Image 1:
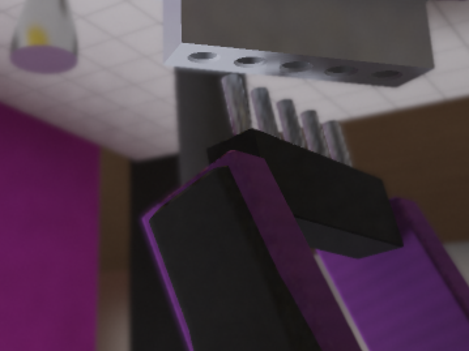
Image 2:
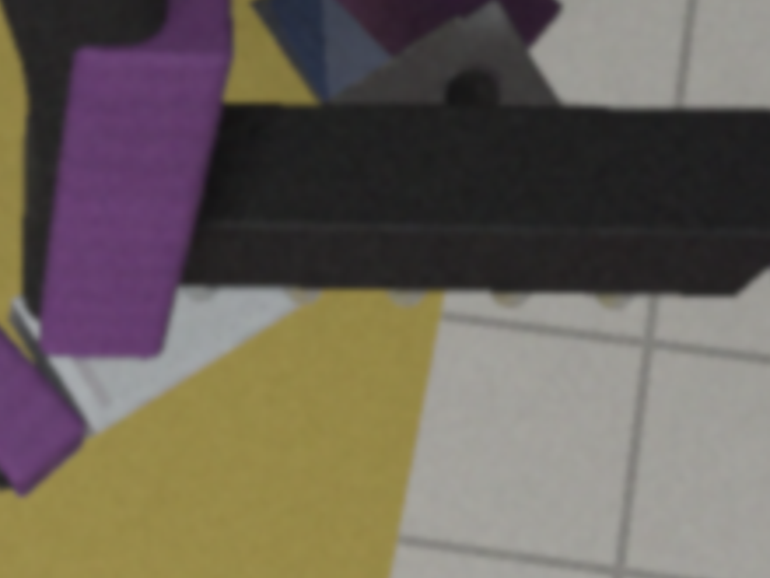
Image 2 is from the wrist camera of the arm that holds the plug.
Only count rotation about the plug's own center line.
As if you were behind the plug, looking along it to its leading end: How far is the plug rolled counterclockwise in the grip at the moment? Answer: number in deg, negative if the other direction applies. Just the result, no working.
0
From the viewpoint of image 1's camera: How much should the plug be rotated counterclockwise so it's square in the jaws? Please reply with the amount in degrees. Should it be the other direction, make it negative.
0
